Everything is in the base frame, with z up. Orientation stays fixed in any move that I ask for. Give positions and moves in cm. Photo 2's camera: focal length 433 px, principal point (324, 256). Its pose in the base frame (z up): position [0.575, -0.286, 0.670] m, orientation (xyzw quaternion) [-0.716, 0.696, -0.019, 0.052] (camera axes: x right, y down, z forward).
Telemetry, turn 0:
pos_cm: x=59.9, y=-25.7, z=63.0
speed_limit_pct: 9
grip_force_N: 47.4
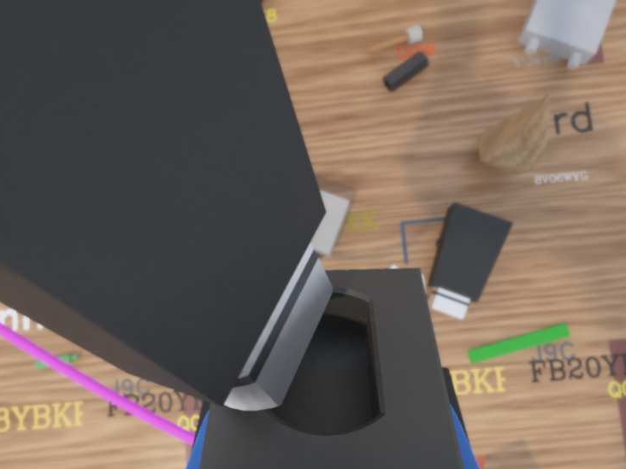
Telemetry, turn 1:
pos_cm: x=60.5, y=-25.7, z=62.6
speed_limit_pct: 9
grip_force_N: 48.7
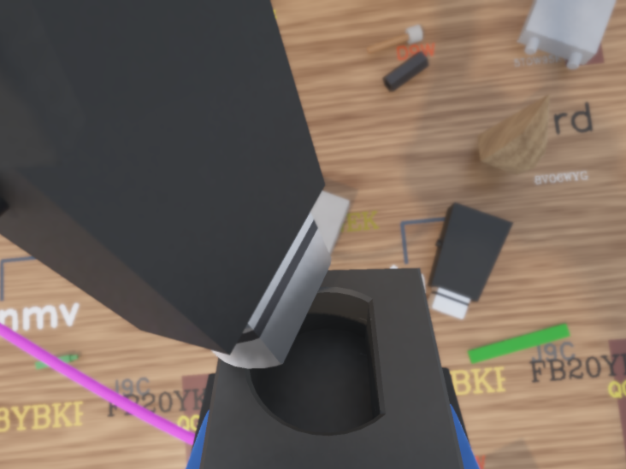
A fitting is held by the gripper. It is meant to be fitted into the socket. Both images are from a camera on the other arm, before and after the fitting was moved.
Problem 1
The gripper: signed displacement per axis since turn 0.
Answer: x=0.6, y=0.0, z=-0.4
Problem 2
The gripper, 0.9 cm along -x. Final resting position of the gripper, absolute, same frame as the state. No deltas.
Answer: x=59.6, y=-25.7, z=62.6
